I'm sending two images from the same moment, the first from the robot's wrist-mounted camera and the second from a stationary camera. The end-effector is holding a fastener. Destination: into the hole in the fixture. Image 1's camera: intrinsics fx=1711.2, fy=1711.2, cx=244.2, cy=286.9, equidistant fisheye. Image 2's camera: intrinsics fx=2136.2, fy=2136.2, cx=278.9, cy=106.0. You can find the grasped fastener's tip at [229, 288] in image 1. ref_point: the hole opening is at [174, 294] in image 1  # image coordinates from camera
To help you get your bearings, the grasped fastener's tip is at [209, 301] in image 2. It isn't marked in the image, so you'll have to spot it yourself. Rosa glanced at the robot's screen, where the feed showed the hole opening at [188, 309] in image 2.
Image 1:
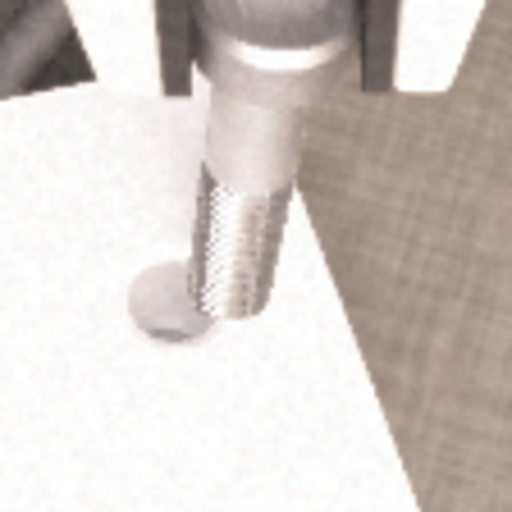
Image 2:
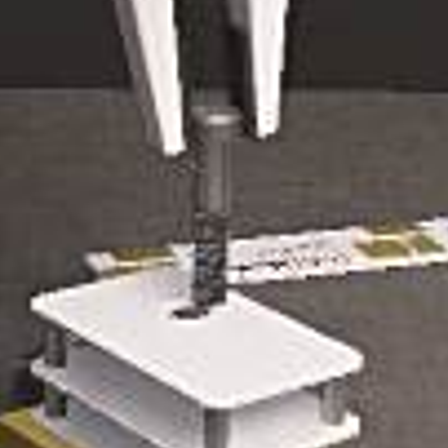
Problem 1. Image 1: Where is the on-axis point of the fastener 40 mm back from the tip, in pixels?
[274, 18]

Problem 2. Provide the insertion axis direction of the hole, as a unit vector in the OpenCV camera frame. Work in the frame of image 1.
[-0.09, 0.48, 0.87]

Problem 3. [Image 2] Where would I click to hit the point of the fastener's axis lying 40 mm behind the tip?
[213, 124]

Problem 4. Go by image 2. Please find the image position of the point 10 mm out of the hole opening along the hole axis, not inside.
[188, 265]

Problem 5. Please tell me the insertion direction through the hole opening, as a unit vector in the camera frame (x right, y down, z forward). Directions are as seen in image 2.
[-0.03, 0.96, 0.27]

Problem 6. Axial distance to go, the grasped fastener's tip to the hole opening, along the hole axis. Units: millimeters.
1.0 mm

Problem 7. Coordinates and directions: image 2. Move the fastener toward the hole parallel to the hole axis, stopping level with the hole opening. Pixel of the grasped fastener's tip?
[209, 306]

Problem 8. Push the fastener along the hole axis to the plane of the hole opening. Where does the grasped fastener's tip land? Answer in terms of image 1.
[228, 294]

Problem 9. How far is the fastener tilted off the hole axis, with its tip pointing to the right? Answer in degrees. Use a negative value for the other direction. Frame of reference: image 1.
0

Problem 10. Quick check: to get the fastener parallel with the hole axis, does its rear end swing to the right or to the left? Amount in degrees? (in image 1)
0 degrees

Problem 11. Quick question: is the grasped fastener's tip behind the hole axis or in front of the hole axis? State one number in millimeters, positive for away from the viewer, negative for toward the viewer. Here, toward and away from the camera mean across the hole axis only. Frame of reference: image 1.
0.8

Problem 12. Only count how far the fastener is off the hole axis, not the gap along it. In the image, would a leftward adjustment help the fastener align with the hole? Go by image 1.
Yes

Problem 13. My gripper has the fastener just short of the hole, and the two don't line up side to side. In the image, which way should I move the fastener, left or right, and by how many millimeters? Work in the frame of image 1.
Left, 5.0 mm

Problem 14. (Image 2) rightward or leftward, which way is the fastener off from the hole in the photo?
rightward

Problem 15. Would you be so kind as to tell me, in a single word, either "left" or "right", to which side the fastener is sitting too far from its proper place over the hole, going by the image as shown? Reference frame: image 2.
right
